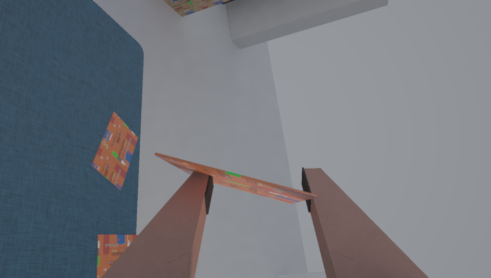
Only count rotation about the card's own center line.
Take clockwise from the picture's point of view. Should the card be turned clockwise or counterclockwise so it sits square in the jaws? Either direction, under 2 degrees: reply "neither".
Counterclockwise
